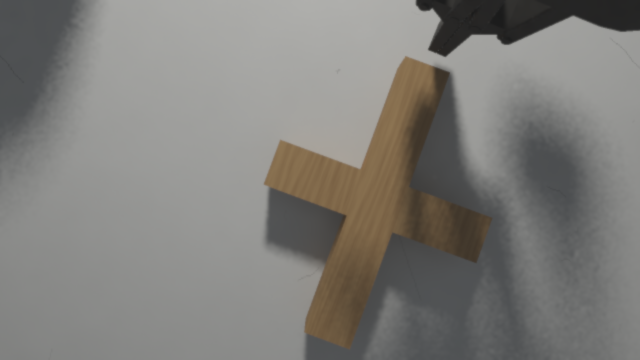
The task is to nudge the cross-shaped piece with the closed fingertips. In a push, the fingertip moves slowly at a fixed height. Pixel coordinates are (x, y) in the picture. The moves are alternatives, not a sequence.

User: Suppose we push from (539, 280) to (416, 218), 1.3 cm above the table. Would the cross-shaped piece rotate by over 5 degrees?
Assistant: No.

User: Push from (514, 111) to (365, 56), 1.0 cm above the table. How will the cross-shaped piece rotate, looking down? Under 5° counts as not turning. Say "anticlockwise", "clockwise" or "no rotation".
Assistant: anticlockwise

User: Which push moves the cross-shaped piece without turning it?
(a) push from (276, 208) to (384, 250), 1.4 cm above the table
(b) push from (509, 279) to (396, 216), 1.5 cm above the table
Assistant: (b)

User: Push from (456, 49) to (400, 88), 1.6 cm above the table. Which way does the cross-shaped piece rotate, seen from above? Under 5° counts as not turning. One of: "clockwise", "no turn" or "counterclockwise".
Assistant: counterclockwise

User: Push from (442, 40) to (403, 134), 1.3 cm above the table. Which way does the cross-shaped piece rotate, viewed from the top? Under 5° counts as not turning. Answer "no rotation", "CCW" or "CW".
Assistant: no rotation

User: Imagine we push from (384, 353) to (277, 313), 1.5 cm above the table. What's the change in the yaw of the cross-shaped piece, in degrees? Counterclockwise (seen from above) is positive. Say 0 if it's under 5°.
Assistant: -28
